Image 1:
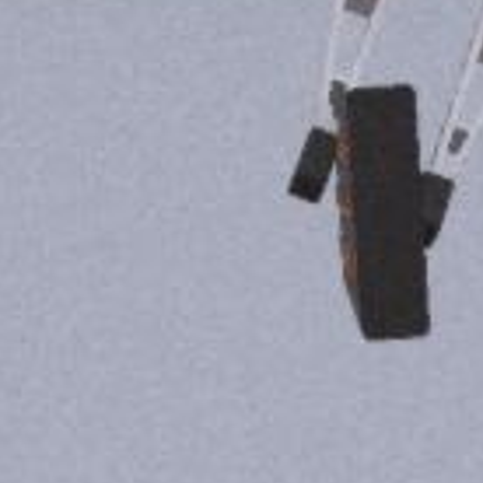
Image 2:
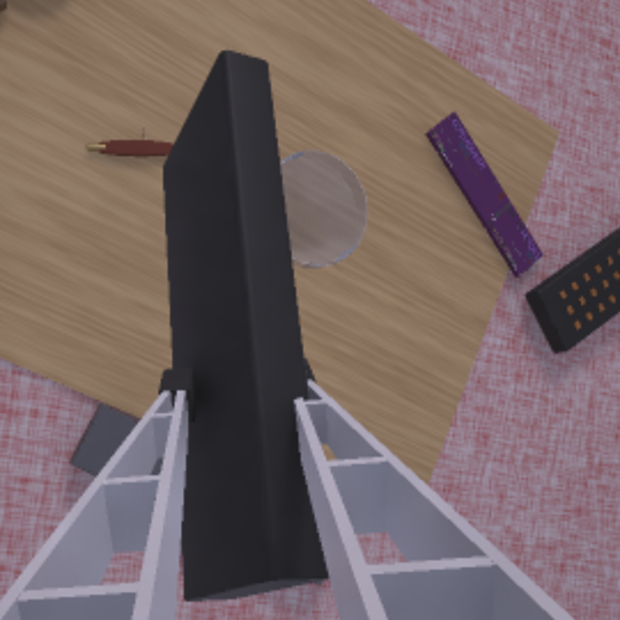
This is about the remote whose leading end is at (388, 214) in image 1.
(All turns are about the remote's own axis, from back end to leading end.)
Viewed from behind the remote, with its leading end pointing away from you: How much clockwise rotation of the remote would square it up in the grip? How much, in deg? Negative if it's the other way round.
-25.4
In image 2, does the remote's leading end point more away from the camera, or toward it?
away
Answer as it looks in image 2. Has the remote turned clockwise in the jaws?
yes
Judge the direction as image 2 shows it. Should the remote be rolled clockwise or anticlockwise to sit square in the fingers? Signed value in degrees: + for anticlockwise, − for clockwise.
+25.4
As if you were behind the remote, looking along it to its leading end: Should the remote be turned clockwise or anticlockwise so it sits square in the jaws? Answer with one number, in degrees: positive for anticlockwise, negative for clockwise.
+25.4
